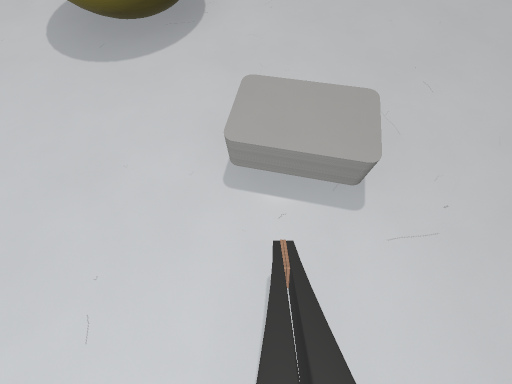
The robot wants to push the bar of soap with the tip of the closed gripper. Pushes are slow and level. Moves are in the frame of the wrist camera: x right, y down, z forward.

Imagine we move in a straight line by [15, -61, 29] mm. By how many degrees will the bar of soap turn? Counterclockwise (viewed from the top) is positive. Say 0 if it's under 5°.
0
